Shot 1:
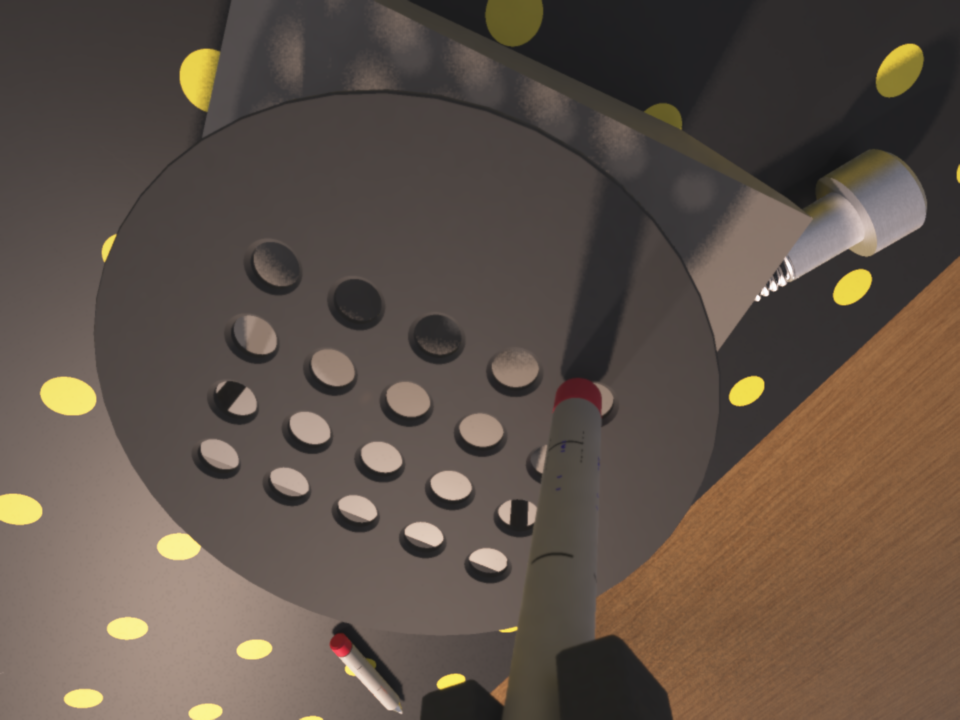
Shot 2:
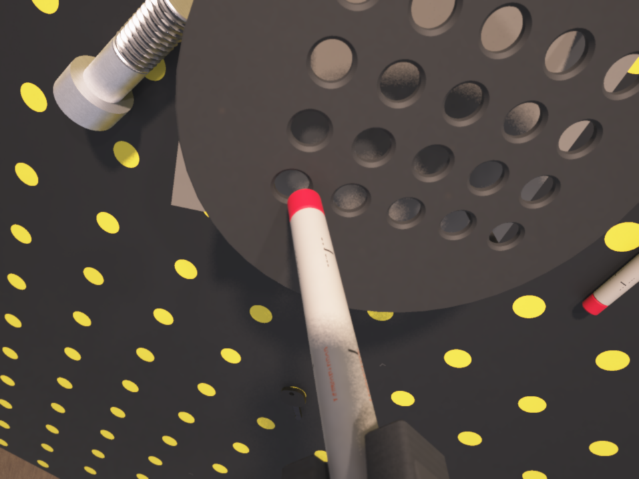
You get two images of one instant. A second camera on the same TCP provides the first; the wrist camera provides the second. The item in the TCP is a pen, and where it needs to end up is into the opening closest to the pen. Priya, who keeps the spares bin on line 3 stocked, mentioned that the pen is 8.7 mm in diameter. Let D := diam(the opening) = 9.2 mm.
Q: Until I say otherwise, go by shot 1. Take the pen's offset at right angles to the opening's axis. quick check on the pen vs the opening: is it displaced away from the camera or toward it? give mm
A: toward the camera, 3.6 mm
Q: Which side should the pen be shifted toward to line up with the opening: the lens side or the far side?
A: the far side
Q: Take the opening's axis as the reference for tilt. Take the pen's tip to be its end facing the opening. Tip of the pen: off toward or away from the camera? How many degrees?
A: Away, 3°
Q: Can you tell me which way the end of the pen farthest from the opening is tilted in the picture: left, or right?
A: Left
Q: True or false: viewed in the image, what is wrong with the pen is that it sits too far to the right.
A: False
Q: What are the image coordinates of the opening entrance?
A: (590, 405)
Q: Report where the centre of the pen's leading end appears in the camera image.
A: (578, 396)
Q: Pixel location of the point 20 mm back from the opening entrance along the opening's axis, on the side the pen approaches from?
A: (597, 469)
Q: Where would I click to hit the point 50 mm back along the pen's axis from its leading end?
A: (559, 591)
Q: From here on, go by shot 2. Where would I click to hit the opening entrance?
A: (291, 187)
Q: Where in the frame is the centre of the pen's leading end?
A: (303, 200)
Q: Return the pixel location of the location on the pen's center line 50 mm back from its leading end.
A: (338, 372)
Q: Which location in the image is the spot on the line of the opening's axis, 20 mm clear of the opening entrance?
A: (292, 236)
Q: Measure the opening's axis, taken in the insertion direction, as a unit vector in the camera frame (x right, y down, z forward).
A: [-0.06, -0.65, 0.76]
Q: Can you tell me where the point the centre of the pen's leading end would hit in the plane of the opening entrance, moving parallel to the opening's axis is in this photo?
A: (303, 196)
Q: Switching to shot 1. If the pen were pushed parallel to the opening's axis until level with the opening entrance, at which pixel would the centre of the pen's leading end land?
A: (578, 390)
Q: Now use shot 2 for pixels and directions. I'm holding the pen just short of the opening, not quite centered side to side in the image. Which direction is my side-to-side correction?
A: Leftward.
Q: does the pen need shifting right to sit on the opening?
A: no
